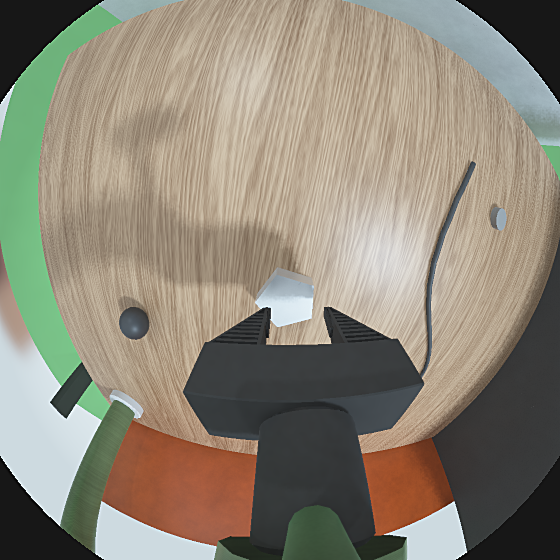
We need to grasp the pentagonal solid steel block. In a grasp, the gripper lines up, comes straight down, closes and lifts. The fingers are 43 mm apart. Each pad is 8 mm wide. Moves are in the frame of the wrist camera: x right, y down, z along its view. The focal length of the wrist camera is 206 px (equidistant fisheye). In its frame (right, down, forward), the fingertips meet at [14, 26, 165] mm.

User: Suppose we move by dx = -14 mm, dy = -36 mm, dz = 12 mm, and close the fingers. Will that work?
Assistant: No.

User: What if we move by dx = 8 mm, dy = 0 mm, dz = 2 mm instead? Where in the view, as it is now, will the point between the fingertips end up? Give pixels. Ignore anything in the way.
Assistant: [306, 310]

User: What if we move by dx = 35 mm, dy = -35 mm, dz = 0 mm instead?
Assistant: [338, 269]
